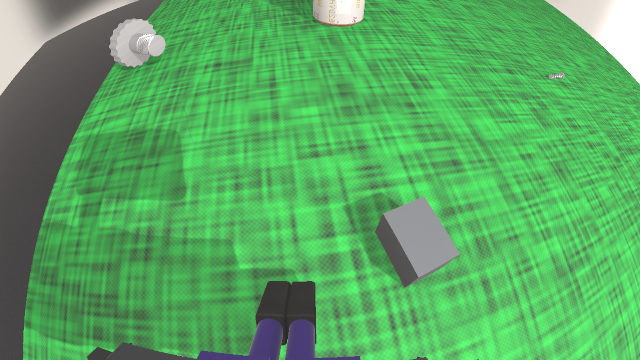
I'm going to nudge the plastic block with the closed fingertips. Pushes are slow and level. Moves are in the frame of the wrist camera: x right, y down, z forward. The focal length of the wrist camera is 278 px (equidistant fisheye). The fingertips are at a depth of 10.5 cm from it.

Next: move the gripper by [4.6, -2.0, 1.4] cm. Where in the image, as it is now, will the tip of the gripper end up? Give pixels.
[398, 238]

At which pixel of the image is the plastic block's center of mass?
[415, 242]

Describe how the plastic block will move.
It slides, and turns clockwise by about 20° (seen from above).
